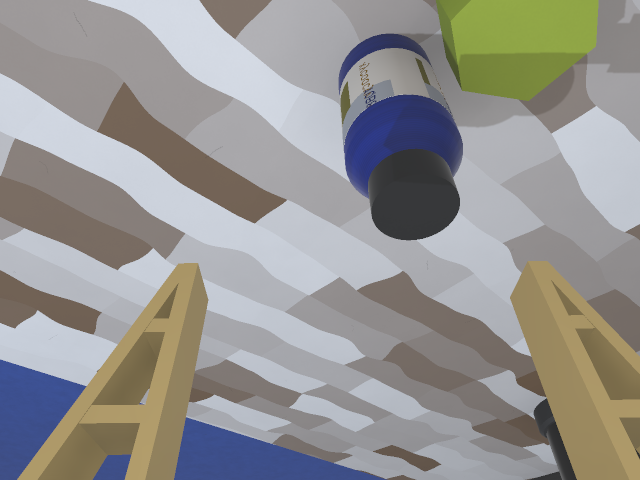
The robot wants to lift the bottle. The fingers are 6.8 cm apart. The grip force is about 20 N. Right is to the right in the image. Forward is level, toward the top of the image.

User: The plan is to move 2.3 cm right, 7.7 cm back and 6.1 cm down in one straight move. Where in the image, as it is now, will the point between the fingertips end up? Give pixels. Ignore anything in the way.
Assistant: [391, 284]

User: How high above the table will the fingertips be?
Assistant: 7.2 cm

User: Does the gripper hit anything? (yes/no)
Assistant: no
